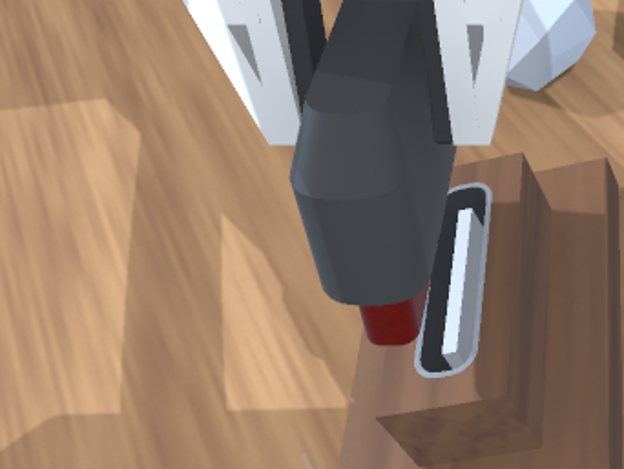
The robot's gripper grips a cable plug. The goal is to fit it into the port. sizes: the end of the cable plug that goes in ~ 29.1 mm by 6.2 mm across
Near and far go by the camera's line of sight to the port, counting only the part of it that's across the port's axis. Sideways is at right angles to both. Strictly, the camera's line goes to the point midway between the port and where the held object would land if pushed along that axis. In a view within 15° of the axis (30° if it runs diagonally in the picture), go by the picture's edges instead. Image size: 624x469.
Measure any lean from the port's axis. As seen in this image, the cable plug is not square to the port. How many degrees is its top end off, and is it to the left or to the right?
16 degrees, to the right

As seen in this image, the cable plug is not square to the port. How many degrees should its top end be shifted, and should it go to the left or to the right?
16 degrees, to the left

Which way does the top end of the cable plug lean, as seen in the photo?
Right

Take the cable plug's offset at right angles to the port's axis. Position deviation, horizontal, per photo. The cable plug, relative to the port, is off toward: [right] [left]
Left

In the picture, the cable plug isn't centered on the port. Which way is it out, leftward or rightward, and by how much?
Leftward, 3 mm

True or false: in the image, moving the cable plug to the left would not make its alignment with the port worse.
False
